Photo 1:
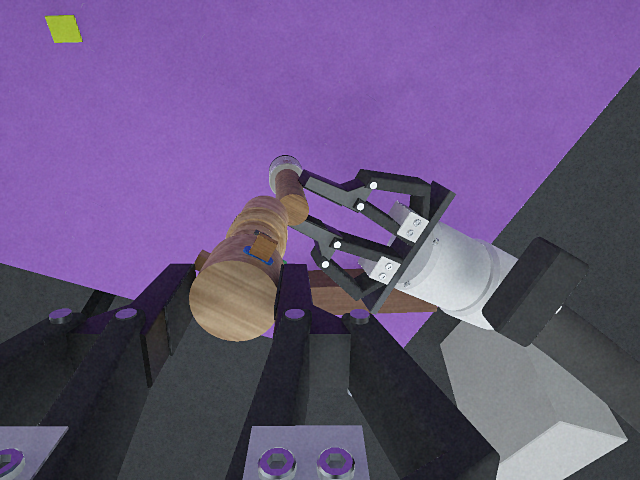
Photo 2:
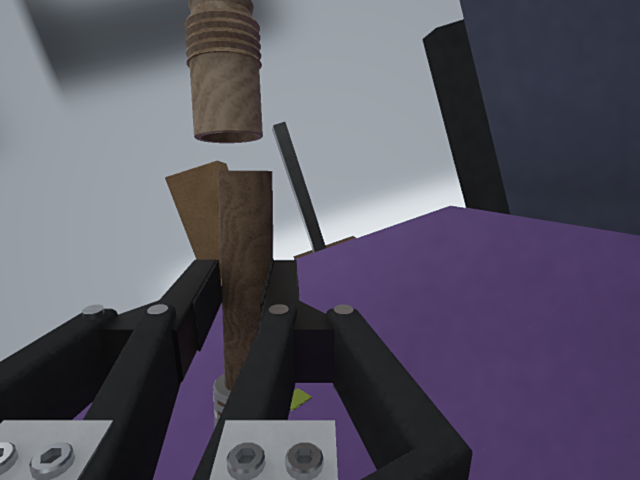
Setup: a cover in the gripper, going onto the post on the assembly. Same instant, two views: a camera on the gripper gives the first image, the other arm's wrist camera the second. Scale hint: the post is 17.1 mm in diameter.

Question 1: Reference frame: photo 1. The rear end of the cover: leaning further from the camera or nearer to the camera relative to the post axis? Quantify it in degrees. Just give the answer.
0.3 degrees nearer

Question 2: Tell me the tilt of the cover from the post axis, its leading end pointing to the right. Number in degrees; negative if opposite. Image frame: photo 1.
5.5

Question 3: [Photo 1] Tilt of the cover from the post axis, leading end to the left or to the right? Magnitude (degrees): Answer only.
5.5 degrees right
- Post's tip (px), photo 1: (292, 210)
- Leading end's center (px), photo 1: (265, 218)
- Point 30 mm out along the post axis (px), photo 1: (296, 228)
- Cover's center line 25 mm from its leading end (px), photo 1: (259, 234)
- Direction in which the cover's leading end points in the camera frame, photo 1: [-0.01, -0.33, 0.94]
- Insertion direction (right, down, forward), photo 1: [-0.11, -0.33, 0.94]
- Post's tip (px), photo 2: (245, 170)
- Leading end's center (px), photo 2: (229, 137)
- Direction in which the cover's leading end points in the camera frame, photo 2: [0.05, 1.00, 0.05]
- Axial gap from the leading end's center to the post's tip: 11.4 mm
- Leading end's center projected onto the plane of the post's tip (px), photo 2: (229, 171)
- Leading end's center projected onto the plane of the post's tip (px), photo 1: (265, 211)

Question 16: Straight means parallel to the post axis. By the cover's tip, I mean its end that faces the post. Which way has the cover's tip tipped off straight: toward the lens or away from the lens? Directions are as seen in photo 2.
Toward the lens, by 5.2°.

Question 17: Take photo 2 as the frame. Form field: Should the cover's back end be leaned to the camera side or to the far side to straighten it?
The back end should be leaned 5.2° to the camera side.
